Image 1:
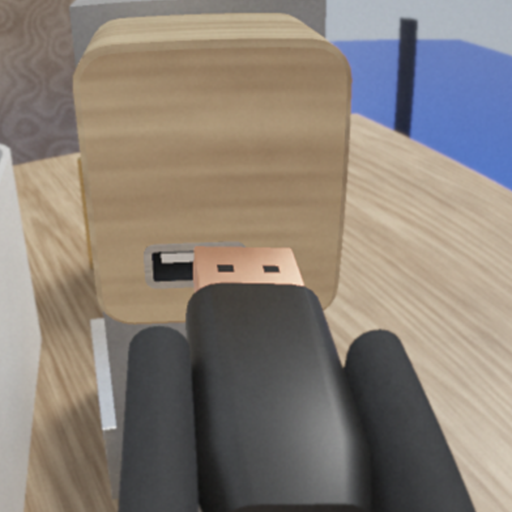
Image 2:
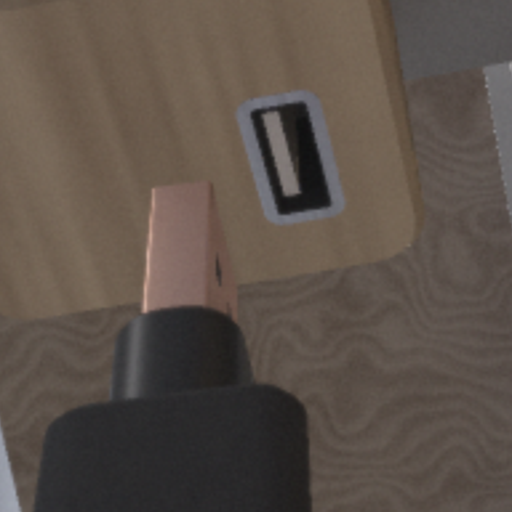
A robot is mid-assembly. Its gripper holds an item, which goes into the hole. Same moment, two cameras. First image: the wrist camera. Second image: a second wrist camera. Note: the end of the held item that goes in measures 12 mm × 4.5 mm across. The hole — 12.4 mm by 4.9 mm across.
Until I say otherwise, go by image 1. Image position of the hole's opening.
(195, 265)
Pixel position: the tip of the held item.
(242, 262)
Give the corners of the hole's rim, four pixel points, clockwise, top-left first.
(151, 251), (238, 248), (238, 278), (153, 281)
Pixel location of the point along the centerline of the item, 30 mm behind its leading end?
(274, 426)
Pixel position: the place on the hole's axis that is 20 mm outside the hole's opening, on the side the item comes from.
(203, 344)
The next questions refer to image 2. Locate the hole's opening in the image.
(291, 159)
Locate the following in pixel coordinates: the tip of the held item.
(195, 239)
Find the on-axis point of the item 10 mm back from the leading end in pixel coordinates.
(191, 351)
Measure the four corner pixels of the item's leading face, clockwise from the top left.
(151, 185), (211, 177), (238, 290), (181, 298)
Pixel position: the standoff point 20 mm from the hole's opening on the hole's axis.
(300, 357)
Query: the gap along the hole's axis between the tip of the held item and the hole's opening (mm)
12 mm
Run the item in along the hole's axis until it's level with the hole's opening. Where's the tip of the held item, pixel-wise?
(201, 126)
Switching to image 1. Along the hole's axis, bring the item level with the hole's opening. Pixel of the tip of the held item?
(232, 221)
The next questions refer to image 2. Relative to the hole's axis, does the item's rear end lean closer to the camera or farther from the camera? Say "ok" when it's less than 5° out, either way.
ok
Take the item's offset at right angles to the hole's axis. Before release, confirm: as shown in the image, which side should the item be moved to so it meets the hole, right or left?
Right
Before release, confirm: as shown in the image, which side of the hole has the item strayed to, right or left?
Left
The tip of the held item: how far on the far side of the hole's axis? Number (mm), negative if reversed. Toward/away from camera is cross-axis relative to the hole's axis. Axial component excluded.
-4
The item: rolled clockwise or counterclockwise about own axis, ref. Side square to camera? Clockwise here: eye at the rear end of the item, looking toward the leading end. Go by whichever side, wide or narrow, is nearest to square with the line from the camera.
counterclockwise
